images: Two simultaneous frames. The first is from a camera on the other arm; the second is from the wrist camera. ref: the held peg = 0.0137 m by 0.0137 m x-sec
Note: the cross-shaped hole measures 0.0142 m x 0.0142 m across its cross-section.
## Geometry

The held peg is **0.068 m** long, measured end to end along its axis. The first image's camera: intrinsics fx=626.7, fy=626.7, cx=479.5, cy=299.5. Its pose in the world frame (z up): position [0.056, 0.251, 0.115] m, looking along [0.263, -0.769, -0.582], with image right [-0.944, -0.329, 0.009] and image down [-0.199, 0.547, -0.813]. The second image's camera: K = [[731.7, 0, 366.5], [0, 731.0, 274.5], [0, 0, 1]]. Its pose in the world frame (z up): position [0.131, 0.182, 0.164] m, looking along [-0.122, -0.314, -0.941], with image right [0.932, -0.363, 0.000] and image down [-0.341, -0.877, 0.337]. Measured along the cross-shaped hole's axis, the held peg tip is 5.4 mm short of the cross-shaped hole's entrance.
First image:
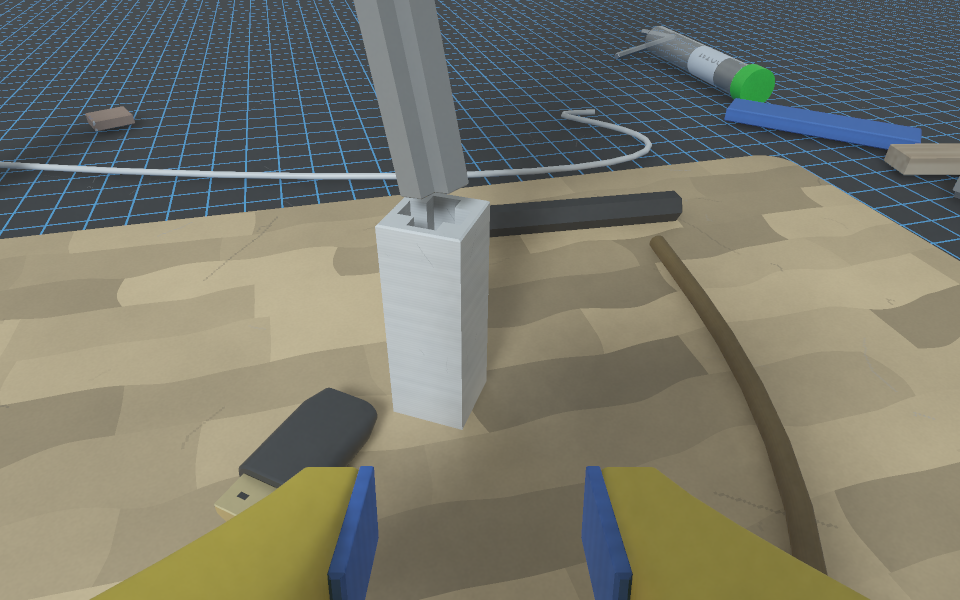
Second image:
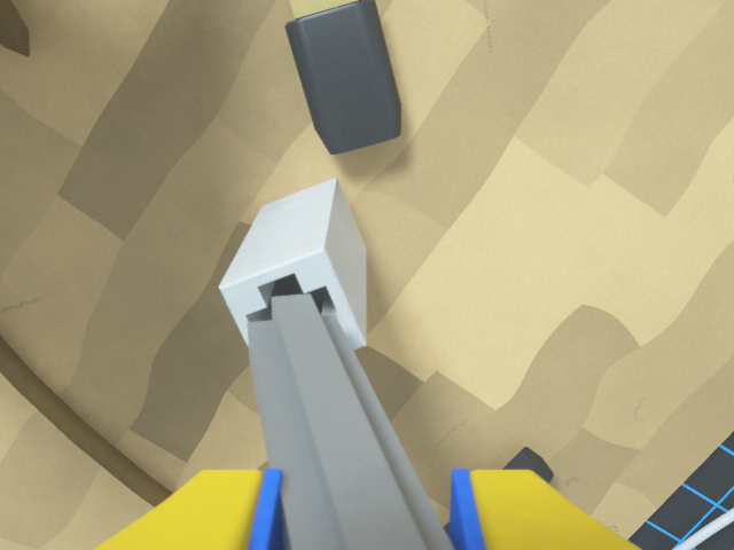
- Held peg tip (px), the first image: (435, 187)
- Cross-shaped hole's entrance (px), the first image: (434, 212)
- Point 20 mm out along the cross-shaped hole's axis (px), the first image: (431, 118)
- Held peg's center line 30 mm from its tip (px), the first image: (401, 31)
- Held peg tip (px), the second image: (292, 335)
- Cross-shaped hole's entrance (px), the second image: (293, 317)
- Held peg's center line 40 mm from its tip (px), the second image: (341, 482)
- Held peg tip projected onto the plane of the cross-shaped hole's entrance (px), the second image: (295, 321)
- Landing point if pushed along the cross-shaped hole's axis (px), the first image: (435, 210)
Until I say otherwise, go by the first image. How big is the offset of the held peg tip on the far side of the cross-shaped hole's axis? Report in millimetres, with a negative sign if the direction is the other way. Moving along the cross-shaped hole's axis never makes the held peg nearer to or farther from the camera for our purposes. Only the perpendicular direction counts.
0.7
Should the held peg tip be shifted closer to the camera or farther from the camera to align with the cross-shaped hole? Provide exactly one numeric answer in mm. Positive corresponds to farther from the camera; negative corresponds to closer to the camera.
-0.7
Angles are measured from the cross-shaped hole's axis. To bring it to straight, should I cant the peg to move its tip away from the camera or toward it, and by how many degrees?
Tip away from the camera, 9°
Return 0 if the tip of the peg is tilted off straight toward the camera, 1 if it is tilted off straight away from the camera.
0
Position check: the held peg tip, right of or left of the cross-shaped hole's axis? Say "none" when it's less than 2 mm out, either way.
none
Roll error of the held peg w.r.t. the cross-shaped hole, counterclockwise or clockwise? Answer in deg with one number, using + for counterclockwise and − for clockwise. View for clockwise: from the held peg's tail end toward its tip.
-21
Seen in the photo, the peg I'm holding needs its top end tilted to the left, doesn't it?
No
